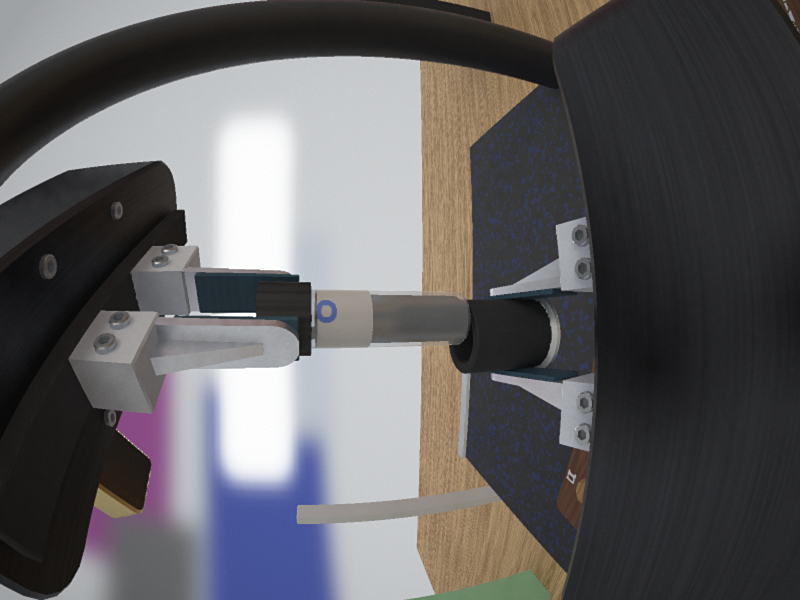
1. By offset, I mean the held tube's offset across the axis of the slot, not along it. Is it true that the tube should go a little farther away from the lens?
Yes

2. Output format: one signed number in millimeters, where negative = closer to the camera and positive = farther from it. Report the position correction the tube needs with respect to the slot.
2.9

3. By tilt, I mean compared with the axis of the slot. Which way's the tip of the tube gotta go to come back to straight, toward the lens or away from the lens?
Toward

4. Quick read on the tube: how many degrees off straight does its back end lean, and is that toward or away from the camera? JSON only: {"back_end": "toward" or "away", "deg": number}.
{"back_end": "toward", "deg": 3}

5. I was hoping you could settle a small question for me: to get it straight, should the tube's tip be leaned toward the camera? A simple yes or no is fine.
Yes

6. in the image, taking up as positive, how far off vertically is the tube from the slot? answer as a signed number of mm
+5.4 mm

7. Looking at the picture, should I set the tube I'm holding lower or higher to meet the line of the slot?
lower
